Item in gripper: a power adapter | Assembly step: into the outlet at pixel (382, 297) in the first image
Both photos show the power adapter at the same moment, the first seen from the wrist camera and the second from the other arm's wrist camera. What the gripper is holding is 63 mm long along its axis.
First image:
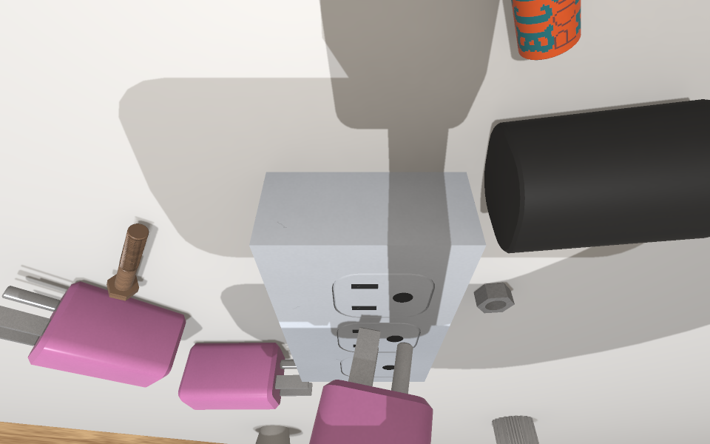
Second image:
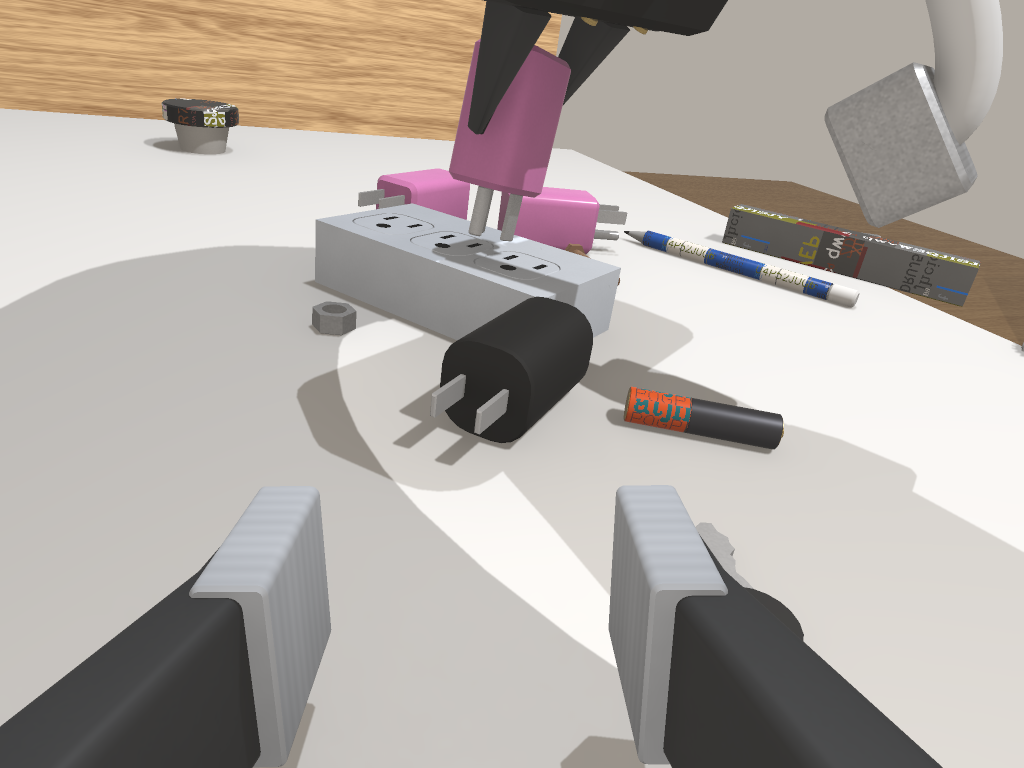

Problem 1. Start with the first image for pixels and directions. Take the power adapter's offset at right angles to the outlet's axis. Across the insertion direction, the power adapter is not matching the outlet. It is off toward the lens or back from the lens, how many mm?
Back from the lens, 14.7 mm.

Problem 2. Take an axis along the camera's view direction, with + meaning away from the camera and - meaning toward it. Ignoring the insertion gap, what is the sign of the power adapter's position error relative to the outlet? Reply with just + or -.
+

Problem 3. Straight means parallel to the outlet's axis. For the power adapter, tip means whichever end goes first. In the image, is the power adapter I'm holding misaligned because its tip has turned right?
Yes
